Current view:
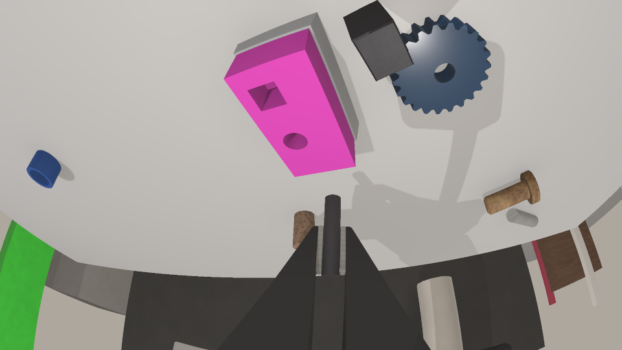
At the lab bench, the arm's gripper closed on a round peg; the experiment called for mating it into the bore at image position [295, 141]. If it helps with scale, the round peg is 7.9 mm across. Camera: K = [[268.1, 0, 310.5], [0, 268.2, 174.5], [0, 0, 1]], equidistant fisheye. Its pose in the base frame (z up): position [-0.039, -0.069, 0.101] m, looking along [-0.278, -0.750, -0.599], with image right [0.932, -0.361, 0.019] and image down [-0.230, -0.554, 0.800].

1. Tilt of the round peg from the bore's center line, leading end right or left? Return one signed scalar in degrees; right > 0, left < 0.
0
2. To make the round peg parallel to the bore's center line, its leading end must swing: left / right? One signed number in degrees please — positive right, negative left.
0
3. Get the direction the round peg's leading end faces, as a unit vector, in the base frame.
[0.09, 0.00, -1.00]
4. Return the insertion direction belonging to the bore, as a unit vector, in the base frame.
[0.09, 0.00, -1.00]
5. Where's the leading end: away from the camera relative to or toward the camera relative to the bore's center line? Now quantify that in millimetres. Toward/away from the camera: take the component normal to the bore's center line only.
Away, 32.5 mm
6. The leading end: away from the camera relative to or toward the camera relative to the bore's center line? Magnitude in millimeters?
Away, 32.5 mm
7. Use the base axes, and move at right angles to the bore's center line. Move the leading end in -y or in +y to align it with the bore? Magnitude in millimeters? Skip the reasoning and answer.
+y, 37.1 mm
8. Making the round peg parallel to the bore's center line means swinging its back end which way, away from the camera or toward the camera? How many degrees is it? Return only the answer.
0°
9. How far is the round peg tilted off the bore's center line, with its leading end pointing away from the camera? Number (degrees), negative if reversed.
0
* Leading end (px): [332, 198]
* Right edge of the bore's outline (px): [307, 142]
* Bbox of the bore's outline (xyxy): [283, 132, 307, 149]
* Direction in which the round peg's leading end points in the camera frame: [0.06, -0.82, 0.57]
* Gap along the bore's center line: 6.8 mm
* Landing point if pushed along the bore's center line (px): [333, 187]
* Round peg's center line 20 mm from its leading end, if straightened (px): [331, 236]
